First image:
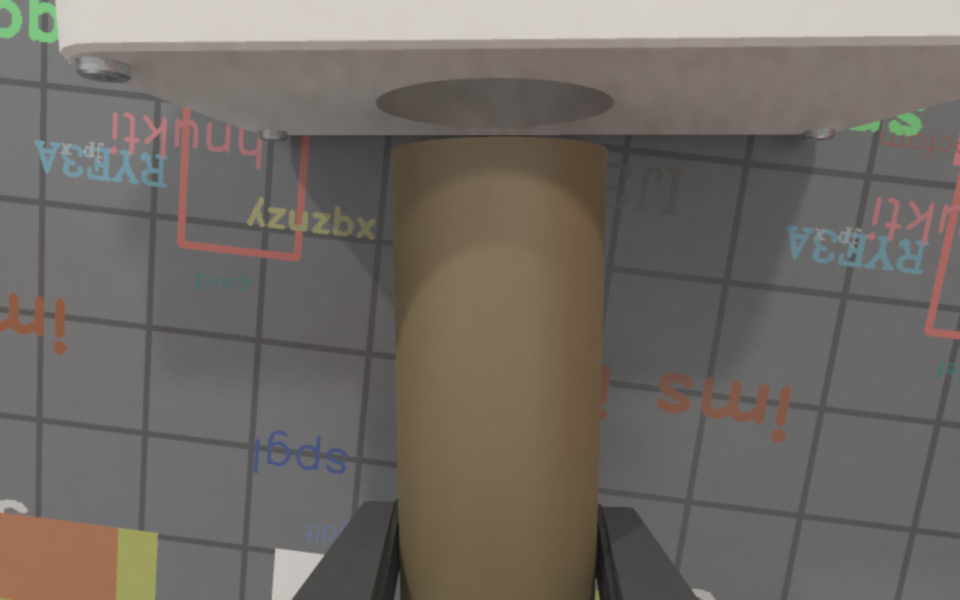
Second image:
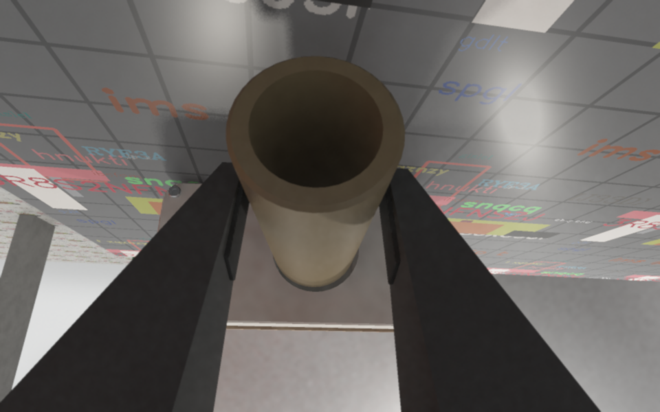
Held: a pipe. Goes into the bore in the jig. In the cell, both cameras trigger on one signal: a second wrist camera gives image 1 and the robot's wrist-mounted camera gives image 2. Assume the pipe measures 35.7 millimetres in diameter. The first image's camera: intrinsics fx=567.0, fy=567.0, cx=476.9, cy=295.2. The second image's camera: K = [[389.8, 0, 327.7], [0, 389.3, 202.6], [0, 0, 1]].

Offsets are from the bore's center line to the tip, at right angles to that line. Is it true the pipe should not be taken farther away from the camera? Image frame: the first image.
No
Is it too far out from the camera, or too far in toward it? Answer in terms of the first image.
Too far in toward the camera, 1 mm.
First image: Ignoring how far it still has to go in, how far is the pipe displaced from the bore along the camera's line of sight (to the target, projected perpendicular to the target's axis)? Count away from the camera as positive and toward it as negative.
-1 mm
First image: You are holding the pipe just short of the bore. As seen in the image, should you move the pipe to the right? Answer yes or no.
No
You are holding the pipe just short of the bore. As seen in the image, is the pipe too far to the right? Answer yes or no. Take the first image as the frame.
Yes
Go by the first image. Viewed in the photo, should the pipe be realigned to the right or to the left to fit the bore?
Left
